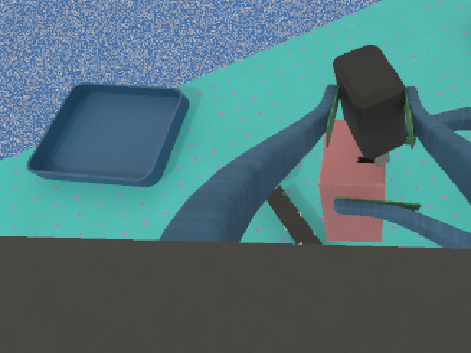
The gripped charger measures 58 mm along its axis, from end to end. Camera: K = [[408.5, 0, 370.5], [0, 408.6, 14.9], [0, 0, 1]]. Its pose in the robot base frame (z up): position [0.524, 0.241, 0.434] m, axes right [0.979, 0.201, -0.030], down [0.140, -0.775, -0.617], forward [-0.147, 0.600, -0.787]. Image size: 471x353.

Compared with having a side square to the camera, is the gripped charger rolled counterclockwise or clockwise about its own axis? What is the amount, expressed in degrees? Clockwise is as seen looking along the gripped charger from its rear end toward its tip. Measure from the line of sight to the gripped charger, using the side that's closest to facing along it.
counterclockwise, 19 degrees

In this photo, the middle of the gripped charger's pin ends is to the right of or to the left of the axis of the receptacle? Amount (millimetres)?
right, 5.0 mm

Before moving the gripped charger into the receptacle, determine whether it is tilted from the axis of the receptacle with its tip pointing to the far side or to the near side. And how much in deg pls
far side, 1 degree

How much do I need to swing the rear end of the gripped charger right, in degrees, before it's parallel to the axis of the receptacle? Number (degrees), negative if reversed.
5

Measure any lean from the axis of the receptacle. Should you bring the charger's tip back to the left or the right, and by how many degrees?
The left, 5°

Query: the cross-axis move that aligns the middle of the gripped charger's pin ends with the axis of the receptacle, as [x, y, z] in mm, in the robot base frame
[-5.4, 1.8, -0.4]

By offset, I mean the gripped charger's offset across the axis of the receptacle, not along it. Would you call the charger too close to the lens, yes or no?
Yes

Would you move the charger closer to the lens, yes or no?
No

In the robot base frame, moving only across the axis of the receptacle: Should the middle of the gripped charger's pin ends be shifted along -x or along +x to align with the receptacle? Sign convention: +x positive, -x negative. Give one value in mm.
-5.4

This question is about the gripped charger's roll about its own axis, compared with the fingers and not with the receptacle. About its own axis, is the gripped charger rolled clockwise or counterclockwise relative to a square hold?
counterclockwise

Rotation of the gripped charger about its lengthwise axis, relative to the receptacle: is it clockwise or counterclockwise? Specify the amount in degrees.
counterclockwise, 26 degrees

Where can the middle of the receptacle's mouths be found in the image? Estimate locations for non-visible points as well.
(366,147)

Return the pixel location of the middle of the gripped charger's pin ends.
(377,152)

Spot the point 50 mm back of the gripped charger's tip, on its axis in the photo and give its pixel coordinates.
(368,83)

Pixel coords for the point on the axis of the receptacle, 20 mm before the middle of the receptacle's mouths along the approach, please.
(366,122)

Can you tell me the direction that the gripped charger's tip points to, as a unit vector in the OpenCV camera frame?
[0.08, 0.74, 0.66]

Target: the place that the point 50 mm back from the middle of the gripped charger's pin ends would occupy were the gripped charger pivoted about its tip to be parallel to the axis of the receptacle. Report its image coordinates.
(380,81)

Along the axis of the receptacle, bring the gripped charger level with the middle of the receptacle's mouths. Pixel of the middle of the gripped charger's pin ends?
(377,153)

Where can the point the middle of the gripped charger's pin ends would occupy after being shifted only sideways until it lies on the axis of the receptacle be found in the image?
(366,146)
